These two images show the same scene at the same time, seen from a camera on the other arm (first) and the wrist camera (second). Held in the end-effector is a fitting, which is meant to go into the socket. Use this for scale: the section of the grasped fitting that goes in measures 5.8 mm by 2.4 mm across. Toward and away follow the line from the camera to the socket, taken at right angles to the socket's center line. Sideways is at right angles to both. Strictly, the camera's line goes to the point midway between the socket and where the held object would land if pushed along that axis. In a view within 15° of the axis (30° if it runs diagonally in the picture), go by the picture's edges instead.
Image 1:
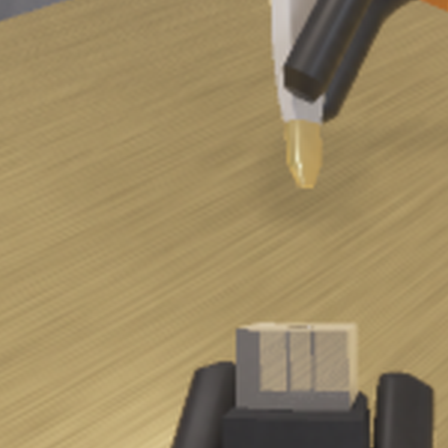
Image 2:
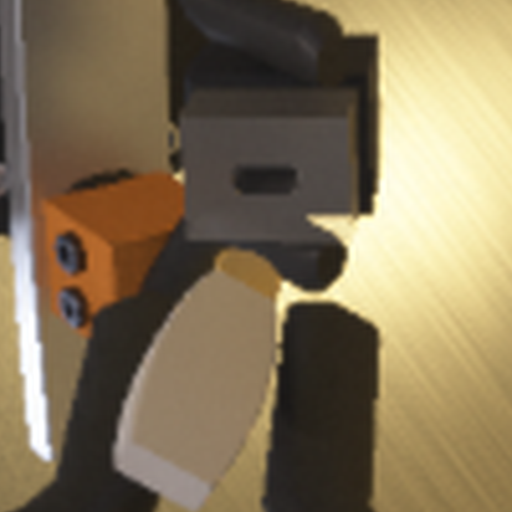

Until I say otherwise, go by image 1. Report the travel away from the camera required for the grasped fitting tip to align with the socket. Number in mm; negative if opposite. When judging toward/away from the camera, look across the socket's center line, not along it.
-1.5
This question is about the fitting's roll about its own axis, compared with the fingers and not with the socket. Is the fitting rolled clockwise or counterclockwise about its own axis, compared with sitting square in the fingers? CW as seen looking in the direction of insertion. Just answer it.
clockwise
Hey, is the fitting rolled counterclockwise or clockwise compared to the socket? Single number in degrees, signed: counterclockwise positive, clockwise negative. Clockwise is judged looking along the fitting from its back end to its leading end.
-32
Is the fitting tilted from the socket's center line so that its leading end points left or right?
right
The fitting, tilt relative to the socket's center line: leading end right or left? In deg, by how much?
3 degrees right
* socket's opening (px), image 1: (300, 326)
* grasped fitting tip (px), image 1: (305, 187)
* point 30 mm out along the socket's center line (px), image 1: (300, 101)
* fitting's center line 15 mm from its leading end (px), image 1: (300, 79)
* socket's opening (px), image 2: (265, 180)
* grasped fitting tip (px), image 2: (255, 260)
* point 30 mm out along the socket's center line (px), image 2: (215, 307)
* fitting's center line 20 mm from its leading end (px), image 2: (216, 350)
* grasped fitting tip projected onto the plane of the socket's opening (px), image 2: (281, 187)
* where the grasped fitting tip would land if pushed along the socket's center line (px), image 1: (306, 326)
